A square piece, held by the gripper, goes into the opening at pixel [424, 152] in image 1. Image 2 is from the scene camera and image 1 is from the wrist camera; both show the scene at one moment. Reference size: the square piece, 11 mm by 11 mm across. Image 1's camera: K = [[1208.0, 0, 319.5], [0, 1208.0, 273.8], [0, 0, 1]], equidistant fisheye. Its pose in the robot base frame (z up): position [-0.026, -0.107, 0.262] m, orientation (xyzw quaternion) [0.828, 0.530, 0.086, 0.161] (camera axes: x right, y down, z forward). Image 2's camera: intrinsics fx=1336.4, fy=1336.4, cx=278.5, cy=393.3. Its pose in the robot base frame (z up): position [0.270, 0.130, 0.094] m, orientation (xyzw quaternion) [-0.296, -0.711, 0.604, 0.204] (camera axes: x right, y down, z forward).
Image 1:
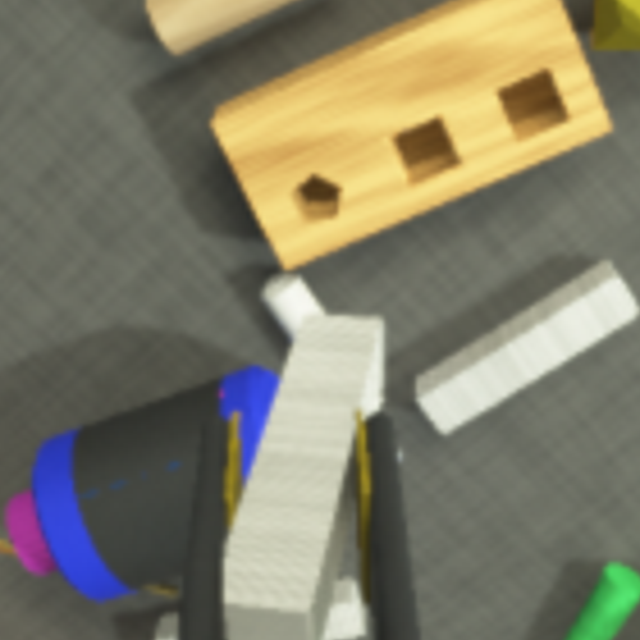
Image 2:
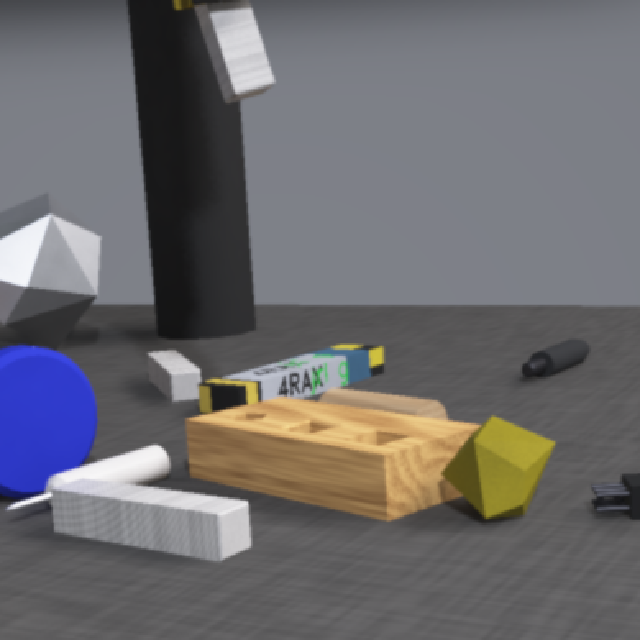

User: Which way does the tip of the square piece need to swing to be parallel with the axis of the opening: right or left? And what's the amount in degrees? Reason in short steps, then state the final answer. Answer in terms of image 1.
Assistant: Tip at (344, 345)
50 mm back along its center line: (270, 609)
If it were straight, that would be at (339, 541)
The difference has a component of 78.7 px left
At about 9.26 px/mm, that's 78.7 / 9.26 = 8.5 mm
Its back end leans asin(8.5 / 50) = 10° that way, so its tip points right
So: 10° left
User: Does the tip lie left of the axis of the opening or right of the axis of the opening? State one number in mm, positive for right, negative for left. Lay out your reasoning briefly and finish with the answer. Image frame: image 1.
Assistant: Tip at (344, 345), opening at (424, 152)
Gap along the axis ≈ 85.9 mm
Pushed straight in, it lands at (348, 175)
Its miss has a component of 77.8 px left
Scale that way ≈ 4.81 px/mm
Offset = 77.8 / 4.81 = 16.2 mm
So: -16.2
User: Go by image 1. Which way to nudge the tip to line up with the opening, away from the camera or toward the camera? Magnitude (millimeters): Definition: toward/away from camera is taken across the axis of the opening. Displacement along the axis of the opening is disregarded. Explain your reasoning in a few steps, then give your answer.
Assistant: Image 1: tip at (344, 345), opening at (424, 152)
Image 2: tip at (250, 94), opening at (309, 426)
Let g be the gap along the axis, d the offset away from image 1's camera, and s the offset to the right in image 1
s ≈ -16.2 mm
In image 1 it looks 24.5 mm out along the axis: 0.27 g + 0.96 d + 0.12 s = 24.5
In image 2 it looks 86.8 mm out along the axis: 0.98 g - 0.08 d - 0.19 s = 86.8
Solving: g = 85.7 mm, d = 3.4 mm
So: 3.4 mm toward
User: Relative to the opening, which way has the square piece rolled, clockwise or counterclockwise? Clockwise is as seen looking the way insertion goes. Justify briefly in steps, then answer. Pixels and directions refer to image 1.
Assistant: Across its tip, its midline runs from (310, 343) to (378, 347)
Matched to the opening, that would run from (313, 354) to (375, 336)
So it's rolled about 24° clockwise
So: clockwise
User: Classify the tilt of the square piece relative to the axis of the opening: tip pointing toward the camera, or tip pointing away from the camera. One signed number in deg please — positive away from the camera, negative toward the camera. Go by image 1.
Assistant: -11
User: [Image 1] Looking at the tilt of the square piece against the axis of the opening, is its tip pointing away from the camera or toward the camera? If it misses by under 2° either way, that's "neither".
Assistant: toward
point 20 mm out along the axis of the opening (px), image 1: (430, 179)
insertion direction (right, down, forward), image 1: [0.03, -0.36, 0.93]
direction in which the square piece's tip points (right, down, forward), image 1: [0.18, -0.54, 0.82]
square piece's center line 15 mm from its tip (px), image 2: (232, 38)
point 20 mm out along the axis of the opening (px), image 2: (304, 351)
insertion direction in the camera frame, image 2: [0.07, 0.98, 0.19]
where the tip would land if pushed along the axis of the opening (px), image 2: (272, 418)
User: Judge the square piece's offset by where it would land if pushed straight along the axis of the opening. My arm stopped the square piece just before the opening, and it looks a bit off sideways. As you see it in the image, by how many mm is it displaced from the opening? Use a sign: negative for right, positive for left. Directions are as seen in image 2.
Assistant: +9.5 mm
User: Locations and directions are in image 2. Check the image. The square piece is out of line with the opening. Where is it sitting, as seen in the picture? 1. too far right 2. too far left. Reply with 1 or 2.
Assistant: 2
